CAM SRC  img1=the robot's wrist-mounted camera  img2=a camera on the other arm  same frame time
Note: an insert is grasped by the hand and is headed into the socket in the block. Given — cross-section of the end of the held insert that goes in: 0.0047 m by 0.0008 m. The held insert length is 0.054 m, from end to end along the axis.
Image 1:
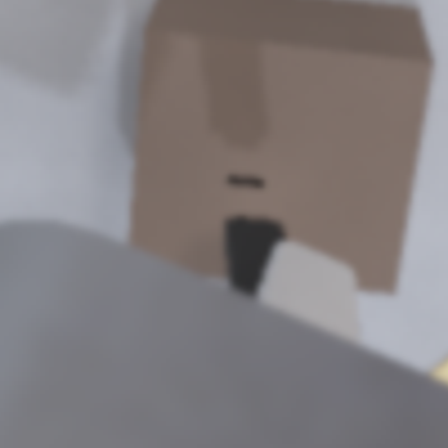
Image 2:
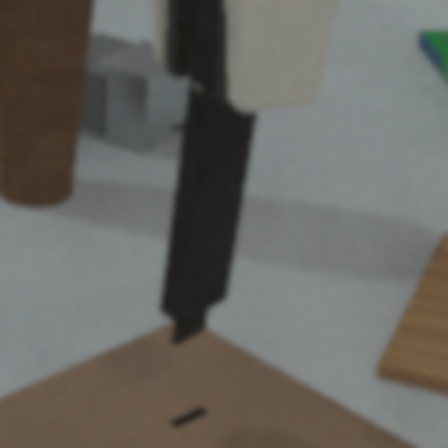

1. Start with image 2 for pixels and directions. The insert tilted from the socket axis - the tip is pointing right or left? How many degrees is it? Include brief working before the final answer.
Tip at (188, 336)
20 mm back along its center line: (210, 191)
If it were straight, that would be at (202, 174)
The difference has a component of 8.8 px right
At about 9.67 px/mm, that's 8.8 / 9.67 = 0.9 mm
Its back end leans asin(0.9 / 20) = 3° that way, so its tip points left
Answer: left, 3 degrees
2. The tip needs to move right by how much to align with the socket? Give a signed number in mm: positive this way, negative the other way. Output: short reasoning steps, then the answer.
Tip at (188, 336), socket at (188, 417)
Gap along the axis ≈ 11.3 mm
Pushed straight in, it lands at (180, 421)
Its miss has a component of 7.5 px left
Scale that way ≈ 8.83 px/mm
Offset = 7.5 / 8.83 = 0.8 mm
Answer: +0.8
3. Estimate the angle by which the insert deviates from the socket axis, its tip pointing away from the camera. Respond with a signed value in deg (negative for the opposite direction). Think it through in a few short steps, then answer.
If it were straight, the insert would be seen about 59° from end-on
It's seen about 50° from end-on
Its back end leans 59 - 50 = 9° closer to the camera, so its tip points farther from the camera
Answer: +9
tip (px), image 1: (251, 219)
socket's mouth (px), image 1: (245, 181)
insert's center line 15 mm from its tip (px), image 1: (258, 260)
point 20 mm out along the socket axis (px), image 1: (238, 249)
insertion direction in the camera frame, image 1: [-0.07, -0.36, 0.93]
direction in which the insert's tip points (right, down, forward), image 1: [-0.18, -0.24, 0.95]
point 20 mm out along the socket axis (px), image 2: (202, 265)
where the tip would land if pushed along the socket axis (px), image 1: (254, 182)
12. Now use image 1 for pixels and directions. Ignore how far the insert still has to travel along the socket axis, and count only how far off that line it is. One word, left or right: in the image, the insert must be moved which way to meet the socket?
left
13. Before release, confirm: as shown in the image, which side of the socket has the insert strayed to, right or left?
Right
